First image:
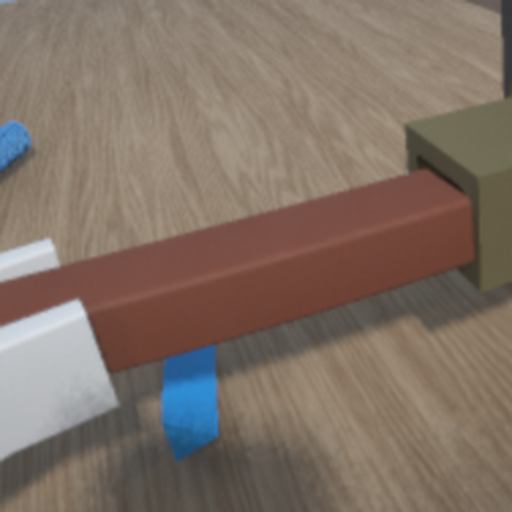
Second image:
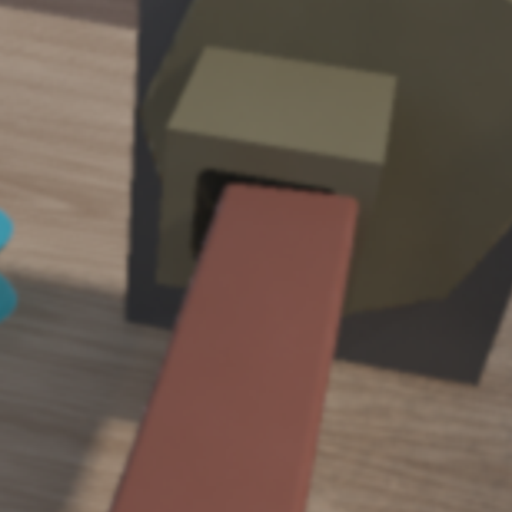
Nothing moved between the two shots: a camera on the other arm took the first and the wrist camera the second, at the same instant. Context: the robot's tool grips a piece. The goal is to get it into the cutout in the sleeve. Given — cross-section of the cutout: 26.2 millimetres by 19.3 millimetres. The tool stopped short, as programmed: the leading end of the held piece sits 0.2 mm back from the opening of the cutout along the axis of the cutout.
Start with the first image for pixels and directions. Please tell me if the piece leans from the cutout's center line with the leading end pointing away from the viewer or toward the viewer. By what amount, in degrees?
0 degrees
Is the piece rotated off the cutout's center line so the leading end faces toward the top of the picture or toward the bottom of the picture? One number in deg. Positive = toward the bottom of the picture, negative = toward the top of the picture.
0
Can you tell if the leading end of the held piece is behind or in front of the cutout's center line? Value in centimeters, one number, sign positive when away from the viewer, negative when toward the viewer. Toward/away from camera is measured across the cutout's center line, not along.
-0.4
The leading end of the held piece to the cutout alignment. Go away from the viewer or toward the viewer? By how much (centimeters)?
away, 0.4 cm
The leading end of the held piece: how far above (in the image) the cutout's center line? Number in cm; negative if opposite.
-0.3
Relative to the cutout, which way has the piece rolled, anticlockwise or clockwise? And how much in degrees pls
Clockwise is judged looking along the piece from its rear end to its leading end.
anticlockwise, 4 degrees
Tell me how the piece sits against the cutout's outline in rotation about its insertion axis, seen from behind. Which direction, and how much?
Counterclockwise, 4 degrees
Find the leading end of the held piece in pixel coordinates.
[449, 213]
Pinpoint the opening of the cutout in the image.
[441, 204]
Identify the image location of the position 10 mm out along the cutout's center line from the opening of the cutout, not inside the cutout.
[405, 215]
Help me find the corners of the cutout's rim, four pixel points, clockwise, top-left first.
[415, 151], [465, 190], [468, 260], [420, 216]
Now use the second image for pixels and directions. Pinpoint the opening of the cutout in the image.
[261, 227]
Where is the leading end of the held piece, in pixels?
[286, 233]
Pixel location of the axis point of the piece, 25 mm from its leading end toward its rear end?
[267, 308]
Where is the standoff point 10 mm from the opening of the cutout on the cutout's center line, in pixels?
[253, 255]
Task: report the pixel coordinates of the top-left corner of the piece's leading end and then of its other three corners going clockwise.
[226, 185], [355, 199], [343, 280], [222, 266]
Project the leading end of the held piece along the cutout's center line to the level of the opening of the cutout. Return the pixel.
[286, 233]
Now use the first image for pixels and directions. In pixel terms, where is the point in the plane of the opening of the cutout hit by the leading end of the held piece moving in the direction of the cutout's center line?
[450, 213]
